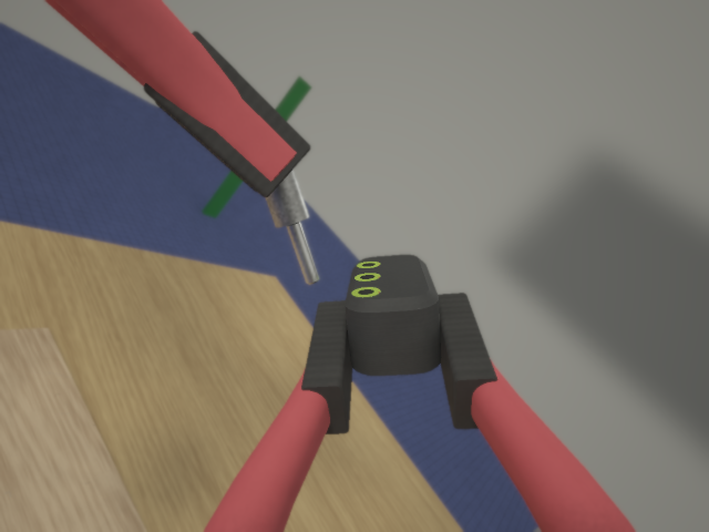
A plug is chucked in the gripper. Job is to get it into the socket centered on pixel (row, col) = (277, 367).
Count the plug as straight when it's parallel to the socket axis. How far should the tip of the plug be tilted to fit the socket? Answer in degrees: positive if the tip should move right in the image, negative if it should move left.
-11.4°
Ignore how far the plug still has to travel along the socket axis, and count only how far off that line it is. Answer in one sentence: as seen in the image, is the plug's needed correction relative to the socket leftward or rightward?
Its needed correction is rightward.
